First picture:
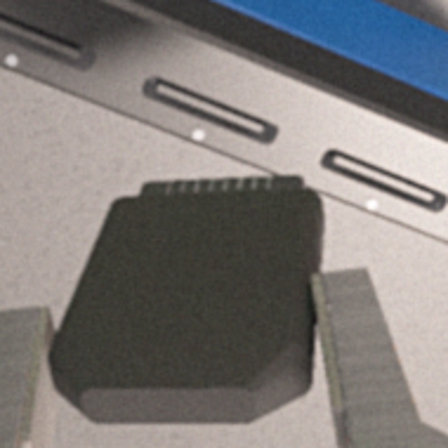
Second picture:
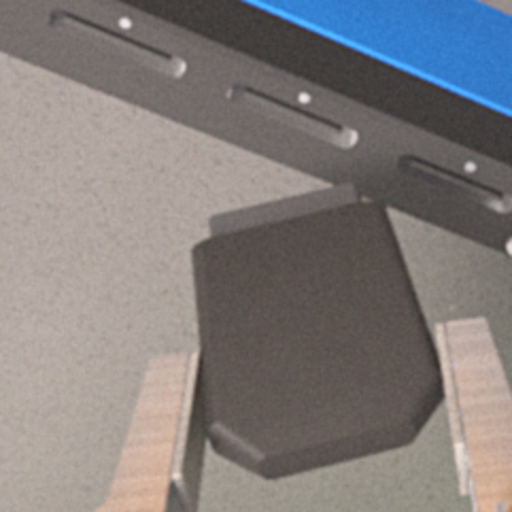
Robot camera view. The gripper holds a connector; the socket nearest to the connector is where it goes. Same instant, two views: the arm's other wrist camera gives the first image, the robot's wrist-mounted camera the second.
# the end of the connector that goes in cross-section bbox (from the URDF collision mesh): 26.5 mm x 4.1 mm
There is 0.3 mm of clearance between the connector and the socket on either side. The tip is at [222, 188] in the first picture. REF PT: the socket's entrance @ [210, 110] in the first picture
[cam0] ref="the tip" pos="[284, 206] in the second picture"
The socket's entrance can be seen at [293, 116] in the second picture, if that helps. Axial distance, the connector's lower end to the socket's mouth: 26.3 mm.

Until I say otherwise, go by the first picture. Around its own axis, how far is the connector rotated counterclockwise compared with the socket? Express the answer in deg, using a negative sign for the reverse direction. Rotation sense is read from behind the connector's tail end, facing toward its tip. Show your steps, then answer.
Across its tip, its midline runs from [142, 191] to [305, 184]
Matched to the socket, that would run from [148, 150] to [296, 225]
So it's rolled about 34° counterclockwise
Answer: 34
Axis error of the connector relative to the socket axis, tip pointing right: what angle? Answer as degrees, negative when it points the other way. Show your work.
Tip at [222, 188]
30 mm back along its center line: [192, 306]
If it were straight, that would be at [242, 309]
The difference has a component of 48.6 px left
At about 7.5 px/mm, that's 48.6 / 7.5 = 6.5 mm
Its tail end leans asin(6.5 / 30) = 13° that way, so its tip points right
Answer: 13
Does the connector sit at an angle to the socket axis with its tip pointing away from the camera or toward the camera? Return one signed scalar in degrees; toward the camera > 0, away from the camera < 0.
-2
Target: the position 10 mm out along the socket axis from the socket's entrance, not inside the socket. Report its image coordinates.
[215, 138]
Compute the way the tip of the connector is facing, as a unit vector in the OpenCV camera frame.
[0.17, -0.34, 0.92]
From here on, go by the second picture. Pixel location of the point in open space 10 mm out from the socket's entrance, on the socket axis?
[289, 147]
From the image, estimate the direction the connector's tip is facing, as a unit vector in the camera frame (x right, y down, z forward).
[-0.17, -0.53, 0.83]
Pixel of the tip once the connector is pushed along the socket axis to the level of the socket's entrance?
[294, 116]
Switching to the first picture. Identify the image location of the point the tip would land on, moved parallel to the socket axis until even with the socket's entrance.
[209, 110]
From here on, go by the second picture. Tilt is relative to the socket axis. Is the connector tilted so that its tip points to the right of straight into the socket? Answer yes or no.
no
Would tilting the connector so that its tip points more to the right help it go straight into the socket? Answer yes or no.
yes
